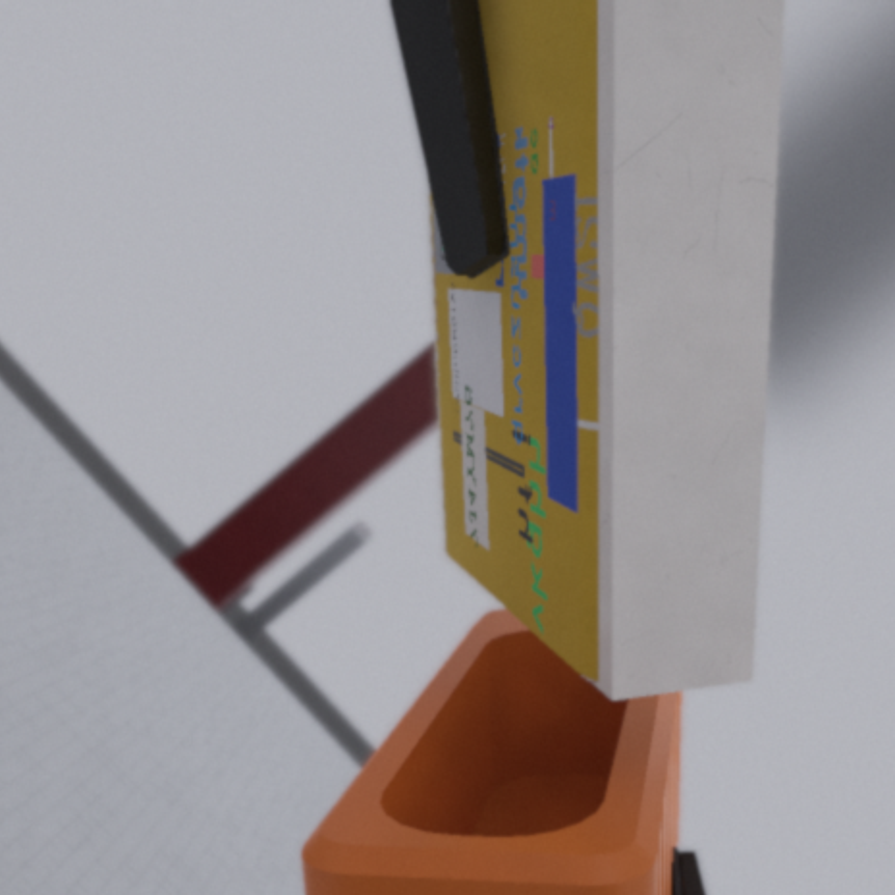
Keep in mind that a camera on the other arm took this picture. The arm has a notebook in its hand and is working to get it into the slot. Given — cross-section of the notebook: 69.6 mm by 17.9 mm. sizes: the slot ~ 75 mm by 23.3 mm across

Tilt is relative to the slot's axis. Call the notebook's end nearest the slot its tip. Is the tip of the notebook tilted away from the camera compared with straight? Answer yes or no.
yes
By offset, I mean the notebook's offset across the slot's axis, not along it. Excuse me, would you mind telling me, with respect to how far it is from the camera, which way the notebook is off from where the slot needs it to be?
Too far from the camera
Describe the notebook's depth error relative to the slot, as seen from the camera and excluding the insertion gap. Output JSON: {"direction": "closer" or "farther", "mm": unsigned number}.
{"direction": "farther", "mm": 5.9}
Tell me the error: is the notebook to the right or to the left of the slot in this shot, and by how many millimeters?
To the right, 4.6 millimeters
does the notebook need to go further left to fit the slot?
yes
